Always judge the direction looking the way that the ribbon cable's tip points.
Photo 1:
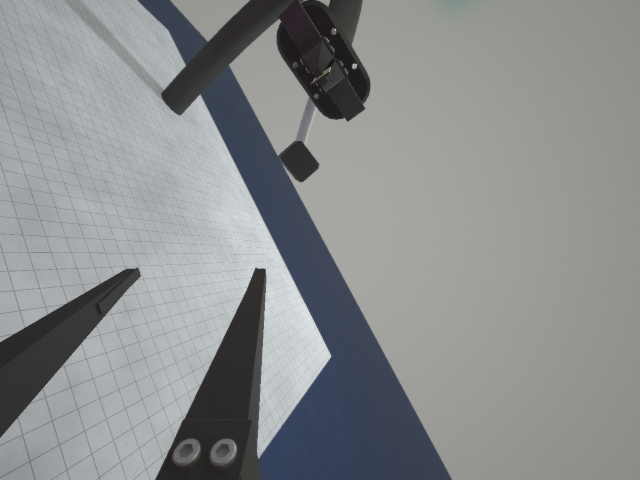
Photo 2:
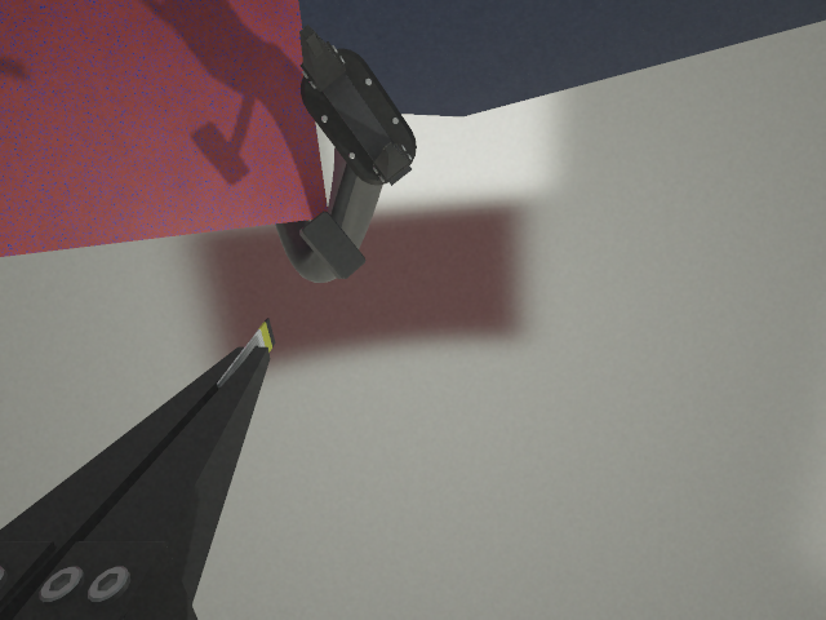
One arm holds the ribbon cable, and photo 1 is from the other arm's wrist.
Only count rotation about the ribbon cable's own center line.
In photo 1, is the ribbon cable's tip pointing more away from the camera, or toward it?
toward
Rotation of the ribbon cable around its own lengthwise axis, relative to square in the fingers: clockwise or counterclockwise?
counterclockwise
